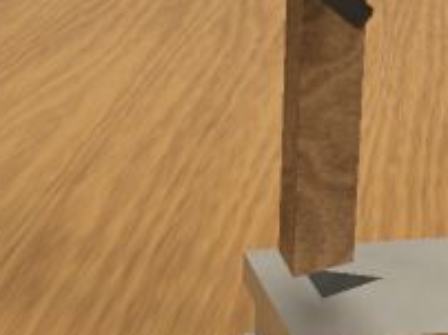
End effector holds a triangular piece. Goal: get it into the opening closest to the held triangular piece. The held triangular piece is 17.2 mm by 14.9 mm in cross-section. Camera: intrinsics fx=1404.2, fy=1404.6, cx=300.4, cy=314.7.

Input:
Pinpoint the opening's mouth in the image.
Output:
[336, 281]

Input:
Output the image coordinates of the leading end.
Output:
[308, 263]

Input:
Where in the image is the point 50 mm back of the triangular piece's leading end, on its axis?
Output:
[317, 29]

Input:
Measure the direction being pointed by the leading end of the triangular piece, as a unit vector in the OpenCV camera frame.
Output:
[-0.03, 0.93, 0.37]

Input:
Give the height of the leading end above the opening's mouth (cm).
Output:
0.5 cm

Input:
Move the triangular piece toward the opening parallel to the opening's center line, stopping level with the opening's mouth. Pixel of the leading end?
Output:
[308, 286]

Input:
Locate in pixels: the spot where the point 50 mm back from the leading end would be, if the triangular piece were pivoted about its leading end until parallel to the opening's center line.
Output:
[312, 30]

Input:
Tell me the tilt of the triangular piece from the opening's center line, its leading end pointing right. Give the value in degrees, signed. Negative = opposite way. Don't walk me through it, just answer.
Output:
-1

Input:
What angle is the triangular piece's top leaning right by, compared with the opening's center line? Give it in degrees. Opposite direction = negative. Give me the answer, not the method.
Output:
+1

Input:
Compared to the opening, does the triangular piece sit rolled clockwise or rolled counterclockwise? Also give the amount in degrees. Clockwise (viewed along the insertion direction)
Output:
Clockwise, 2°

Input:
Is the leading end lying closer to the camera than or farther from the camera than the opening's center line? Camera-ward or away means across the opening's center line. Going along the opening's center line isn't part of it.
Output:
Closer

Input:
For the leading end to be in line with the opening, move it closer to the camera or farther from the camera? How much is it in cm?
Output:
Farther, 0.3 cm

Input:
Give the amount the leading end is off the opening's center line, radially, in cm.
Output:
0.7 cm
